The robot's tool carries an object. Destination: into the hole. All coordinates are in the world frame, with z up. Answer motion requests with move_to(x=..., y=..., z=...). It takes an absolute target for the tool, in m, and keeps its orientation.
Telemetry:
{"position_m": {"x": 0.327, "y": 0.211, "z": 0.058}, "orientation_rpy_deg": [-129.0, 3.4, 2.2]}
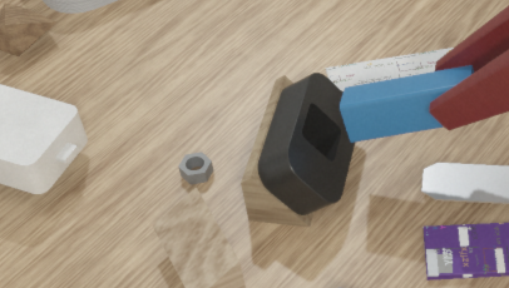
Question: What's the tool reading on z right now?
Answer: 0.058
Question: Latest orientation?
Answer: [-129.0, 3.4, 2.2]
